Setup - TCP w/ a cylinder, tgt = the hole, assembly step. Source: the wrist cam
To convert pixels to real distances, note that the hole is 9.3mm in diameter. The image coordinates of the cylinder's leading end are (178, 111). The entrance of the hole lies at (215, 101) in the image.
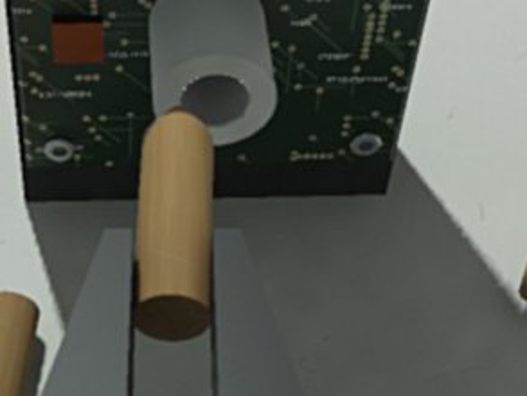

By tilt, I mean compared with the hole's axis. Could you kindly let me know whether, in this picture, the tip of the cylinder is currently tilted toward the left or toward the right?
The tip is tilted toward the right.
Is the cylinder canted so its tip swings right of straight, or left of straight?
Right
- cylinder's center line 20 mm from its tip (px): (174, 227)
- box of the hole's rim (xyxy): [180, 76, 249, 126]
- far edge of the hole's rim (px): (216, 126)
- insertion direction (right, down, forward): [-0.05, -0.71, 0.70]
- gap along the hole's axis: 2.3 mm
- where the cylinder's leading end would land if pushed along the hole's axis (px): (178, 100)
